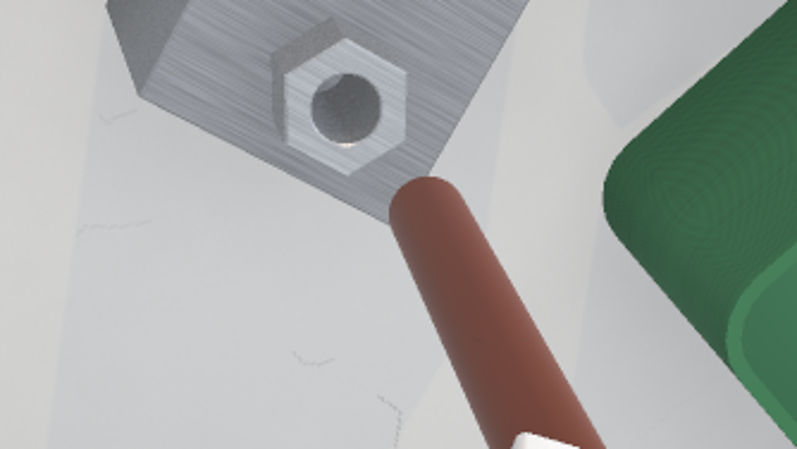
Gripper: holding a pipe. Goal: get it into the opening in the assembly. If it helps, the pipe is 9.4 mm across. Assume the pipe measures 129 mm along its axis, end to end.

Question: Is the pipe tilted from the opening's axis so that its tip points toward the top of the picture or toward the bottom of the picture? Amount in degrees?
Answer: down, 3.2 degrees
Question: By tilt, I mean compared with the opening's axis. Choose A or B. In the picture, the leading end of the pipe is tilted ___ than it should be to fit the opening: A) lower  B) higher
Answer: A
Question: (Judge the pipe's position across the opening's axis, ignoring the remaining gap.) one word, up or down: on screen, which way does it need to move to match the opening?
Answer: down
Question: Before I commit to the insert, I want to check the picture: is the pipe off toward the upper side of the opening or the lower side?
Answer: It's off toward the upper side in the picture.
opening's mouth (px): (346, 109)
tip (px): (427, 214)
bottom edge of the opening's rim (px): (348, 144)
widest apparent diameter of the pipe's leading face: 78 px
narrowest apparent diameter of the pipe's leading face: 75 px
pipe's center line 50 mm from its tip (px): (502, 362)
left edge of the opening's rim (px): (311, 113)
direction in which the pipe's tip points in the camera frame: [-0.22, -0.47, 0.86]
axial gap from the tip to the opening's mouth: 45.2 mm
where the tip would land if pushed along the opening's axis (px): (355, 104)
